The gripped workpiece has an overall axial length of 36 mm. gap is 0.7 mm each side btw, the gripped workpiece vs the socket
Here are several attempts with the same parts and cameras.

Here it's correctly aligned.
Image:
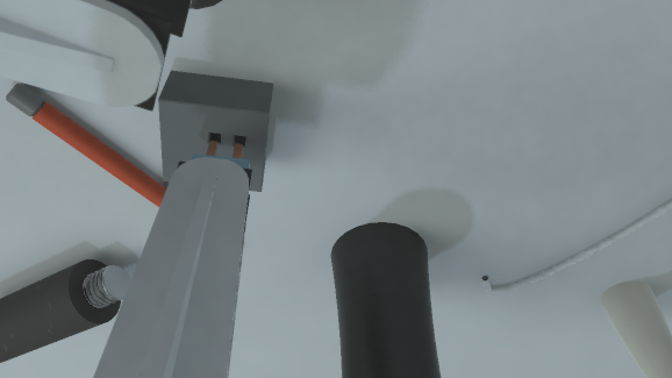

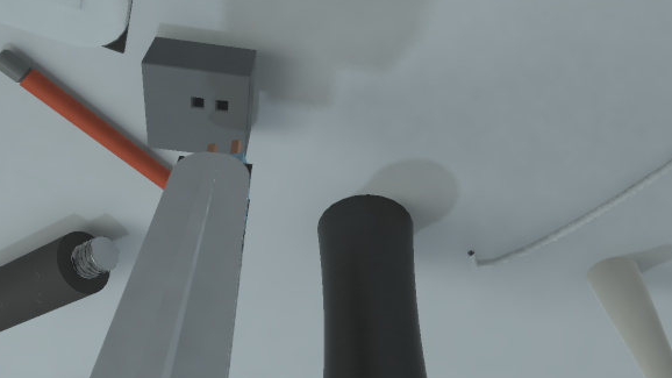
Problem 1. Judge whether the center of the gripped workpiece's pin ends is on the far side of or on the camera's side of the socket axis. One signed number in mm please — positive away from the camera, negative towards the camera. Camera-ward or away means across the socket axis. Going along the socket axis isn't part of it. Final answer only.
+5
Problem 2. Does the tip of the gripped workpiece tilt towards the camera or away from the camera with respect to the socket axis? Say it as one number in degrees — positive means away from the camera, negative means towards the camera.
0
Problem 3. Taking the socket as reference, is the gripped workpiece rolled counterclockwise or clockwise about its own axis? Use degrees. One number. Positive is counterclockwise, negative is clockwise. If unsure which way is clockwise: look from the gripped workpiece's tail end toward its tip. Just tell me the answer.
+18
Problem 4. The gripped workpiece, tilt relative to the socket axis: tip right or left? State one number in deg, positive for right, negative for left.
-2
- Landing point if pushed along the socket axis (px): (230, 123)
